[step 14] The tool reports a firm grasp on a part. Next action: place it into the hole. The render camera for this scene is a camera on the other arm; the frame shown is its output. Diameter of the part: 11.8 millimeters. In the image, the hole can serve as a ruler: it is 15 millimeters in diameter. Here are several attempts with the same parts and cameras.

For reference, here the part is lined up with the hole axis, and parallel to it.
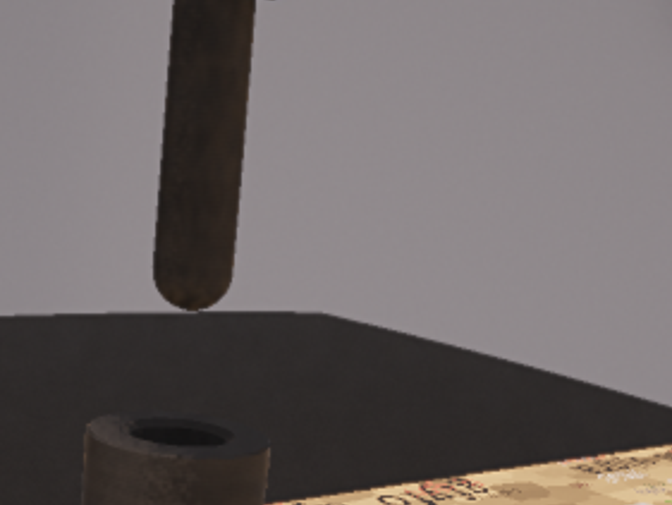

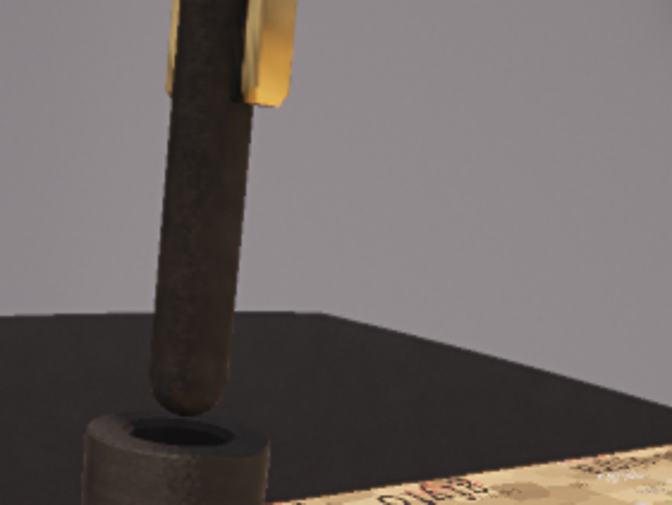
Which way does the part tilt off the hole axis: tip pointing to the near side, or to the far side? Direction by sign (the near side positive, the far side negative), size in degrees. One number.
0
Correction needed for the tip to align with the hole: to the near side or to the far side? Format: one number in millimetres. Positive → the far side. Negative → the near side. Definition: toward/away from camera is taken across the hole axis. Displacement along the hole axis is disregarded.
0
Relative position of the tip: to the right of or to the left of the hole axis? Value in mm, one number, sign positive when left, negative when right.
-1

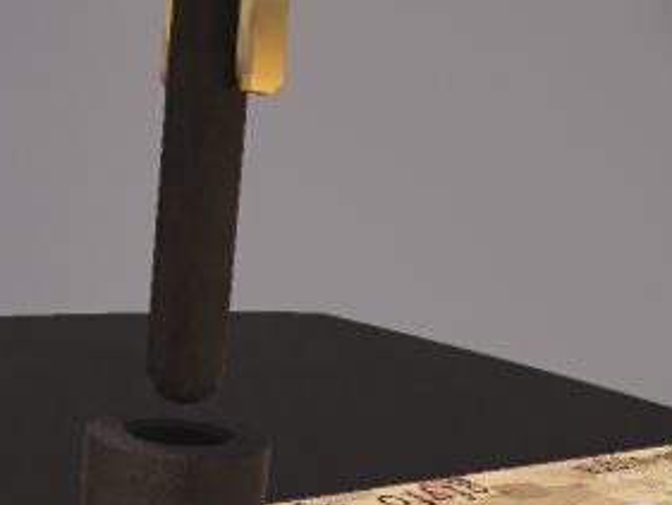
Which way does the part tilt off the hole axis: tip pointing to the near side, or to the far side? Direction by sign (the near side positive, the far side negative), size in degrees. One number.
0
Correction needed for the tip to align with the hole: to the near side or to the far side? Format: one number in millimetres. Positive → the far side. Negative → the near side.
0
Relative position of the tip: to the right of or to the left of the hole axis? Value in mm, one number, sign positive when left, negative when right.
0

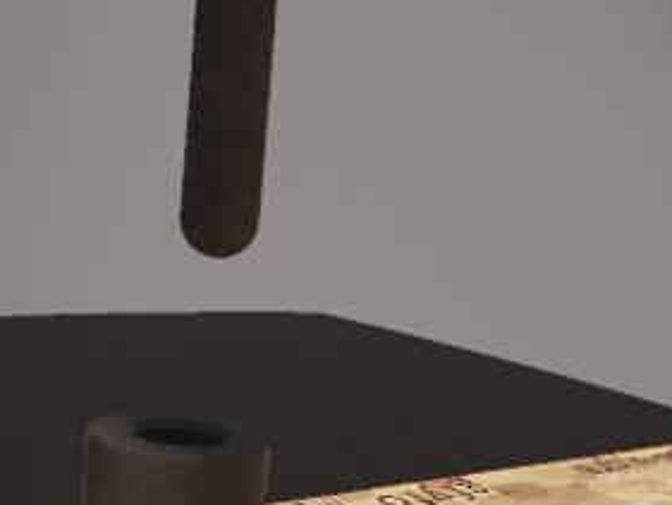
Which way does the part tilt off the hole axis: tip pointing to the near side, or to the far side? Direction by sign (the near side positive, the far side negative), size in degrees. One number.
1
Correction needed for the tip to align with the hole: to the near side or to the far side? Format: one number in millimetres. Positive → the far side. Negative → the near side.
-3
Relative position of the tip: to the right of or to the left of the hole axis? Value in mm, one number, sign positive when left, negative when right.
-3

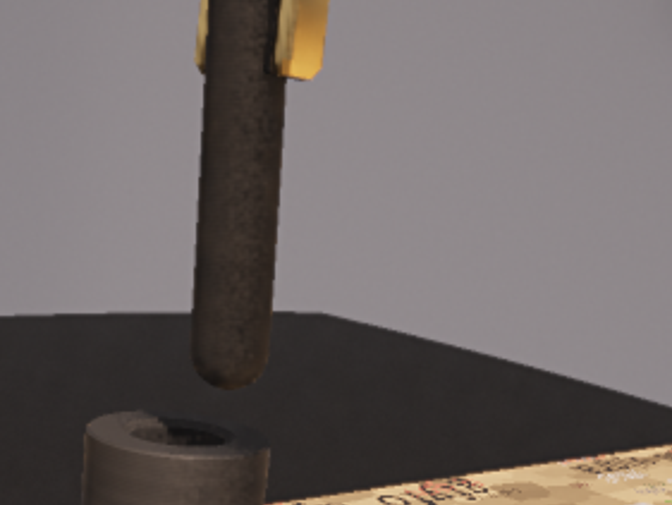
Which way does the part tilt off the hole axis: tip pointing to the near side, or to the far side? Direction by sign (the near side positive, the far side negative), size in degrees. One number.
0
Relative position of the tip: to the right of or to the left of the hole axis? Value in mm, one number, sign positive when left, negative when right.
-7

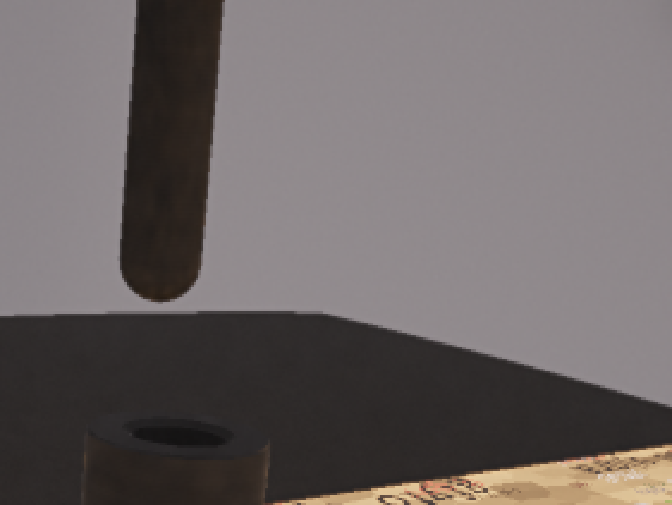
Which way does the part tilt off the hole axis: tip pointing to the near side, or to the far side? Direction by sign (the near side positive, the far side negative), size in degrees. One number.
-6
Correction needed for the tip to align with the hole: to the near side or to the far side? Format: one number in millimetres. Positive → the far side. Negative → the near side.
3
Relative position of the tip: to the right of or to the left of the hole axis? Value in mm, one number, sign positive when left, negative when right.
5

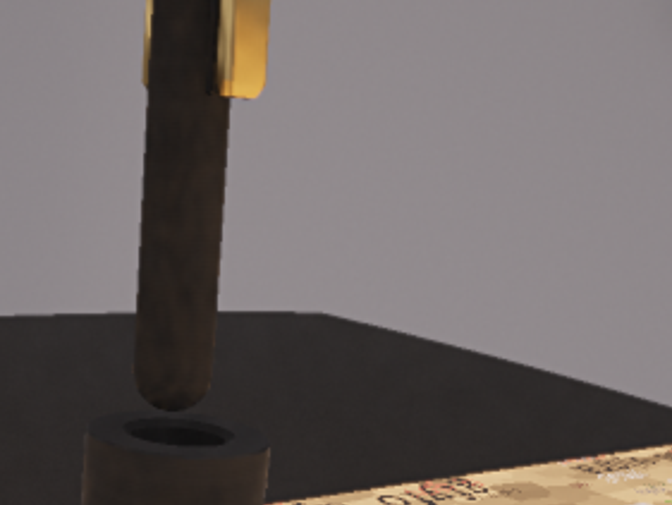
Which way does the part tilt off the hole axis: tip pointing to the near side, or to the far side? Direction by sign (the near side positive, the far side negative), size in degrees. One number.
-2
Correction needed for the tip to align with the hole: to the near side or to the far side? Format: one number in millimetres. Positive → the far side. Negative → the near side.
0
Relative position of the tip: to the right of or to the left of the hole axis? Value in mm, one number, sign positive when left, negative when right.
2

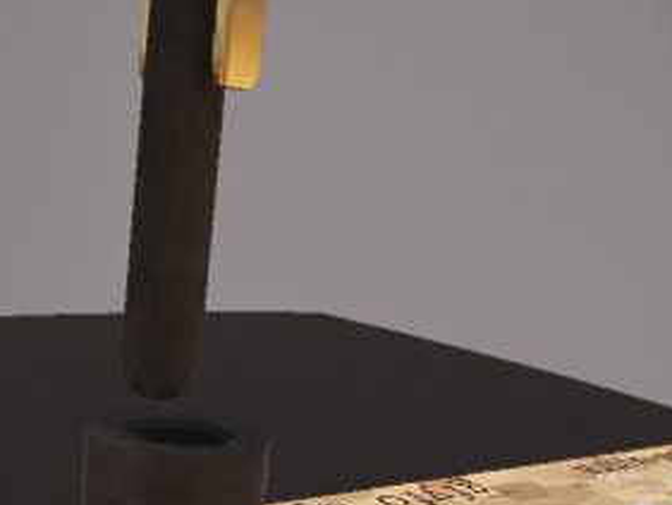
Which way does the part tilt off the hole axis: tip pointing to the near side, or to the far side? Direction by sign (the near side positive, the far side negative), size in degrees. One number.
-1
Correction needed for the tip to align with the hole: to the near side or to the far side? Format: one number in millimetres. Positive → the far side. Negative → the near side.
0
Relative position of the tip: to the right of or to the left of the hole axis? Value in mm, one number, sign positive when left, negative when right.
4
